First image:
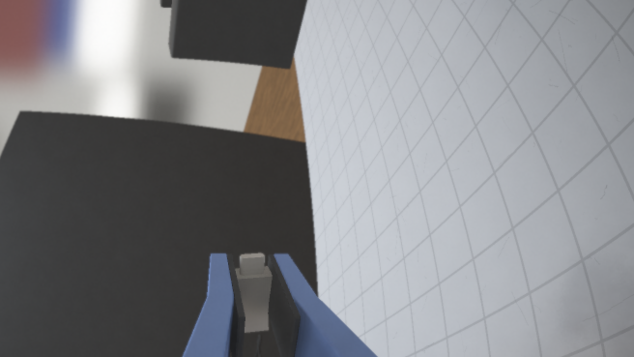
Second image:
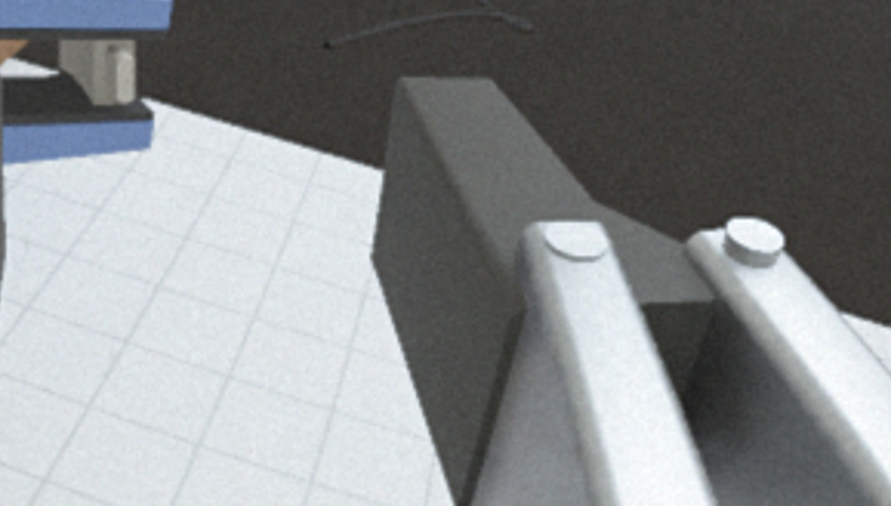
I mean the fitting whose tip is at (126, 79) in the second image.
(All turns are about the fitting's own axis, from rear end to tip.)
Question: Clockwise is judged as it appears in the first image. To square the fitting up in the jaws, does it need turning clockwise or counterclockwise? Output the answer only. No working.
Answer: clockwise

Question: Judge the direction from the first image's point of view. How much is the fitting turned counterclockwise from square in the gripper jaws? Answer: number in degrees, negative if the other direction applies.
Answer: 7
